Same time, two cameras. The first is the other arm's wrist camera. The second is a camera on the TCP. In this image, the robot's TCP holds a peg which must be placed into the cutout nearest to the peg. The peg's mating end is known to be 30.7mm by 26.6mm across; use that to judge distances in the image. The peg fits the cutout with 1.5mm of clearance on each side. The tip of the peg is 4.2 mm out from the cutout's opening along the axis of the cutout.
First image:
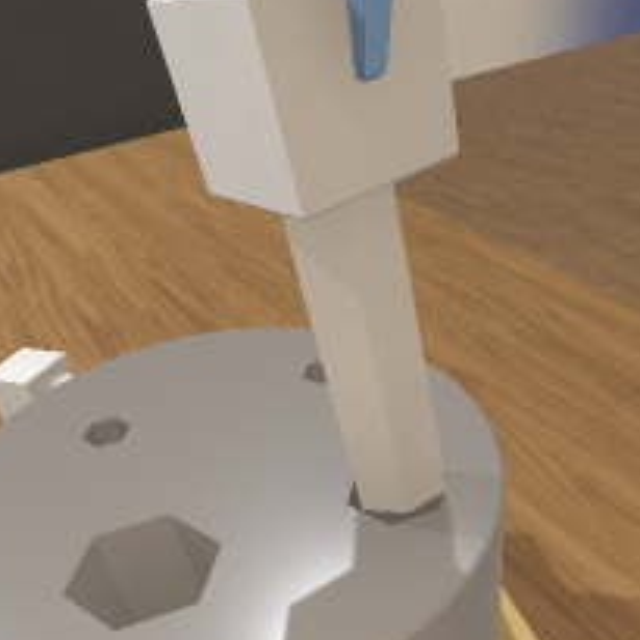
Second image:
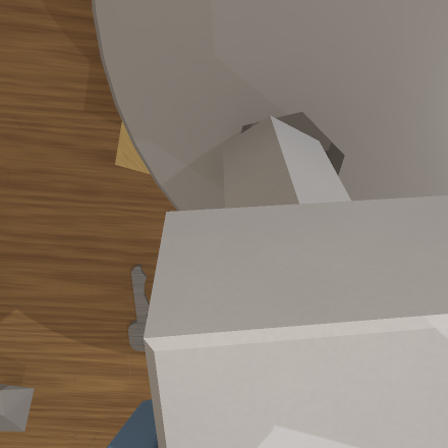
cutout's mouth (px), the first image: (397, 488)
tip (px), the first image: (401, 485)
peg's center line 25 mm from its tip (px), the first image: (385, 414)
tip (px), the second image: (272, 170)
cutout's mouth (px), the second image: (286, 168)
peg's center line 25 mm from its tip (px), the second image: (280, 199)
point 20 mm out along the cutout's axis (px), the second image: (281, 193)
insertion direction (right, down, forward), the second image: [0.01, -0.44, 0.90]
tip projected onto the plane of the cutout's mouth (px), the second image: (273, 165)
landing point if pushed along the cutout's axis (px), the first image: (402, 495)
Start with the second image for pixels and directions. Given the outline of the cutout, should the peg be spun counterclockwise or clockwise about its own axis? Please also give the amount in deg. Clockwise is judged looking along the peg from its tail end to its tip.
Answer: 17° clockwise
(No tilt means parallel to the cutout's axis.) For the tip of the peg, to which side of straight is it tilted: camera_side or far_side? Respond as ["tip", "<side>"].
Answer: ["tip", "far_side"]
